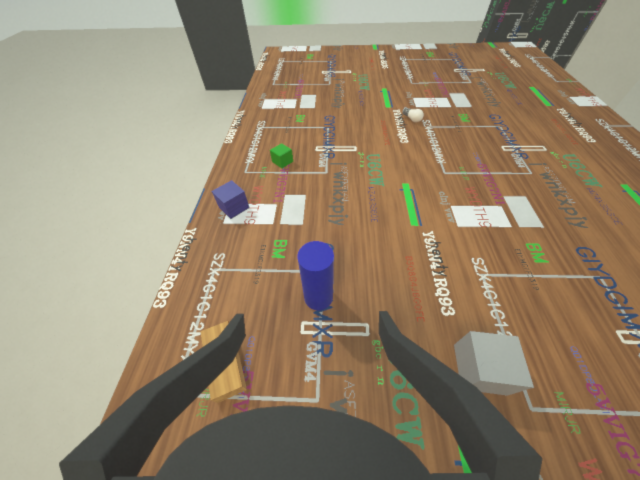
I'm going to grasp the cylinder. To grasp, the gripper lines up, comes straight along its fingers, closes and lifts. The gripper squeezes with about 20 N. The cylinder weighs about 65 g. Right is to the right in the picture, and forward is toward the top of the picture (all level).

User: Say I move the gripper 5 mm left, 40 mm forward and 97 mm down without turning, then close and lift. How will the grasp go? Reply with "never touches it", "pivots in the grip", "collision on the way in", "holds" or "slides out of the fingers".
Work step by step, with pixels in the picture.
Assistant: Open fingertips: (268, 321) and (355, 319)
Their height above the table: 13 mm
Way in: clear.
Between the pads: nothing. They close 15 mm short of it.
Answer: never touches it

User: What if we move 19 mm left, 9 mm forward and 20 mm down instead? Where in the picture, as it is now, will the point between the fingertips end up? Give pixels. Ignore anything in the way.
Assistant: (288, 321)

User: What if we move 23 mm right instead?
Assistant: (345, 323)

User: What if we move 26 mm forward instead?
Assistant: (312, 289)

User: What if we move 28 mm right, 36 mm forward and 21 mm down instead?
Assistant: (348, 289)

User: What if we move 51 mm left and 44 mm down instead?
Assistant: (251, 344)

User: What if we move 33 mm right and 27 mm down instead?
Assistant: (356, 336)

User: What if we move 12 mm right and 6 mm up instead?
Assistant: (330, 320)

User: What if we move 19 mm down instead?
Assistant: (312, 333)
